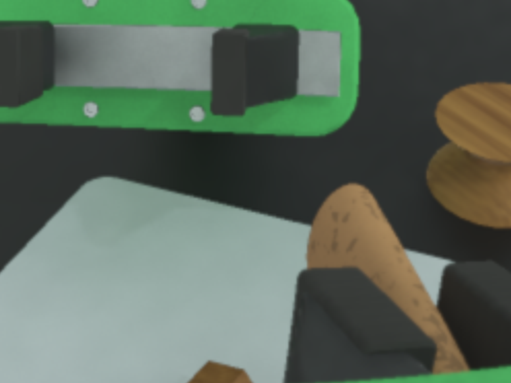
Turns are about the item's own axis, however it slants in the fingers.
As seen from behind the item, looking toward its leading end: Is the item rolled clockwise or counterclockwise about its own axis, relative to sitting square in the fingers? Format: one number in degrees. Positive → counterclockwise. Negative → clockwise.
7
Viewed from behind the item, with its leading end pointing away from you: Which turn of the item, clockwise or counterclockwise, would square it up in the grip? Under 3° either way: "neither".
clockwise
